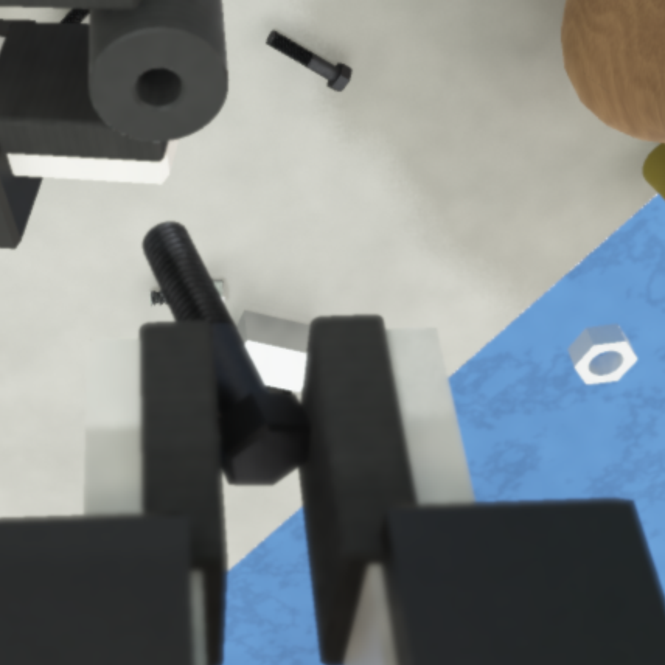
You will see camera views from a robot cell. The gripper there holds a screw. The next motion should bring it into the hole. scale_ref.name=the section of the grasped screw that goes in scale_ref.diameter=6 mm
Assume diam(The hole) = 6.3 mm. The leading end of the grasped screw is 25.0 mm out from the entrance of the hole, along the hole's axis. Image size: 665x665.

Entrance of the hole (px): [158, 89]
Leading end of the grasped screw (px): [164, 239]
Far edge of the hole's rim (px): [159, 108]
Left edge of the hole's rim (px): [135, 90]
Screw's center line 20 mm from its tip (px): [220, 354]
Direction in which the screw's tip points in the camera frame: [-0.30, -0.76, 0.57]
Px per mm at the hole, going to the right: 7.6
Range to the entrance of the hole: 15.2 cm
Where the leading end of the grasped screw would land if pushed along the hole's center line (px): [159, 98]
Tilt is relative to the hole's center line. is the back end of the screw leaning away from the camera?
no
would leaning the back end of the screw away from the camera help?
yes
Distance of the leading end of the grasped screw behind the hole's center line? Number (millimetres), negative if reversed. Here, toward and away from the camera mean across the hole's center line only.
1
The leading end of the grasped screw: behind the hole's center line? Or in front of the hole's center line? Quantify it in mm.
1 mm behind
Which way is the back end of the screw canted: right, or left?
It's canted right.
